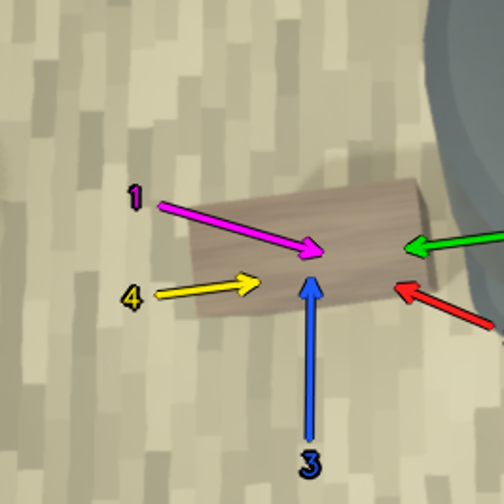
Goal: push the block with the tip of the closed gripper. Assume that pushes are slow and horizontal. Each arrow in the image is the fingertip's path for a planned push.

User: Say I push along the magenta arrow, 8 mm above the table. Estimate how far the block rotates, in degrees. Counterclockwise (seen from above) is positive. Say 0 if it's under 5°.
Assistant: 0
